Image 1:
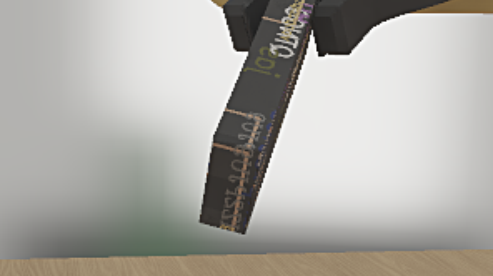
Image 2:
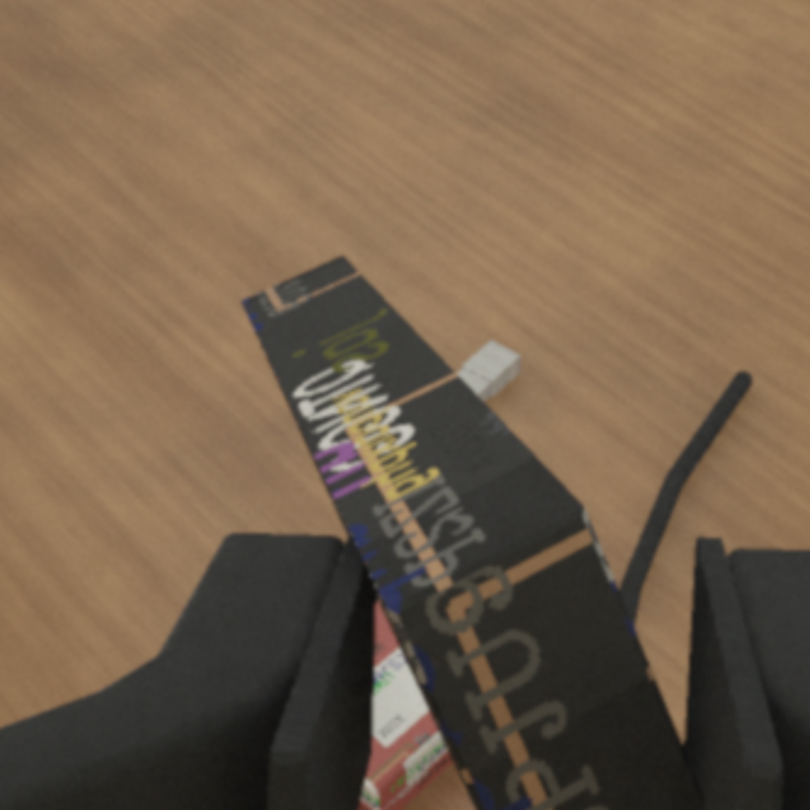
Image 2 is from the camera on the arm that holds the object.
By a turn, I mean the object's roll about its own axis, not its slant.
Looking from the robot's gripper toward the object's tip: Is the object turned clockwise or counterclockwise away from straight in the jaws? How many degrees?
Counterclockwise, 25°
